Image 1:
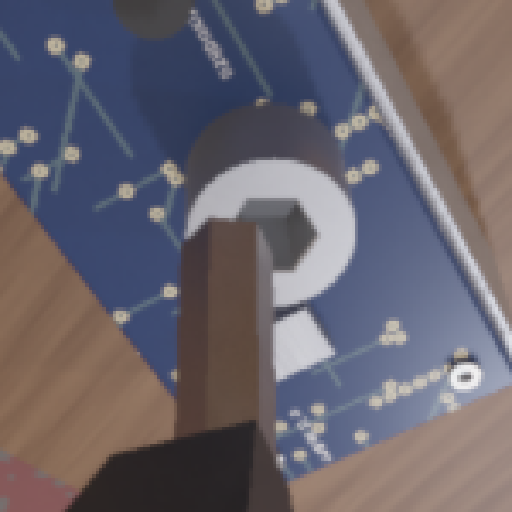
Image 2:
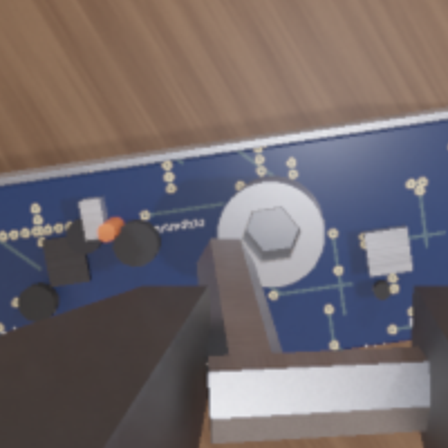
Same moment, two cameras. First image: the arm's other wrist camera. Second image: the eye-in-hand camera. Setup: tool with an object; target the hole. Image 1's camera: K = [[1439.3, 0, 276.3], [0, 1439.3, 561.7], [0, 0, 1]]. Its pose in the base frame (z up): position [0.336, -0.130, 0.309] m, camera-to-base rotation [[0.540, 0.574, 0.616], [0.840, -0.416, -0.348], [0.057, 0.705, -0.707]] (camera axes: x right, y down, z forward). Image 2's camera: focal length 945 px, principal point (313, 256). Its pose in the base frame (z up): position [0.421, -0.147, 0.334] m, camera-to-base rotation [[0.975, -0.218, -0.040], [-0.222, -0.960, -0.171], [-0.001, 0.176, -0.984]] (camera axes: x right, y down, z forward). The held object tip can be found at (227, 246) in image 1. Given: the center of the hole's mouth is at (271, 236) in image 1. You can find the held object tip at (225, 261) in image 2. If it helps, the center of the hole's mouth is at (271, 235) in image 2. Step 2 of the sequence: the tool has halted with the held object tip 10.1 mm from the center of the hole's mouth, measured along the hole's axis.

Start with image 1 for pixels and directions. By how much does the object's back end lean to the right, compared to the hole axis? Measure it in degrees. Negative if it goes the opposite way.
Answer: -3
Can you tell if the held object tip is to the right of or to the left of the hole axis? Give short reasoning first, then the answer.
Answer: Leading end at (227, 246), hole at (271, 236)
Gap along the axis ≈ 10.1 mm
Pushed straight in, it lands at (223, 191)
Its miss has a component of 43.5 px to the left
Scale that way ≈ 9.78 px/mm
Offset = 43.5 / 9.78 = 4.4 mm
Answer: left
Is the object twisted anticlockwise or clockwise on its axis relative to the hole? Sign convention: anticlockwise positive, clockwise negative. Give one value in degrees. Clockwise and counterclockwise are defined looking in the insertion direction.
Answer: -8
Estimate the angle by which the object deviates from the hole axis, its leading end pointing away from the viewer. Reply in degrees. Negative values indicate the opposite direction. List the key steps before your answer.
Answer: If it were straight, the object would be seen about 33° from end-on
It's seen about 42° from end-on
Its back end leans 42 - 33 = 9° away from the viewer, so its leading end points toward the viewer
Answer: -9
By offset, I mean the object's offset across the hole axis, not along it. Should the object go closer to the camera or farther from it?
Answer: Farther
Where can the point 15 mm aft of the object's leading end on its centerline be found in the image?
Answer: (226, 361)
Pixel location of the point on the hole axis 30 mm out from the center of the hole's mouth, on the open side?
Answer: (289, 420)
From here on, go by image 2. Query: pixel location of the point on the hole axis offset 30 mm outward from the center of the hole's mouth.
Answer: (260, 269)
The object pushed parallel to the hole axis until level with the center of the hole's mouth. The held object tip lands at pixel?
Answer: (231, 250)
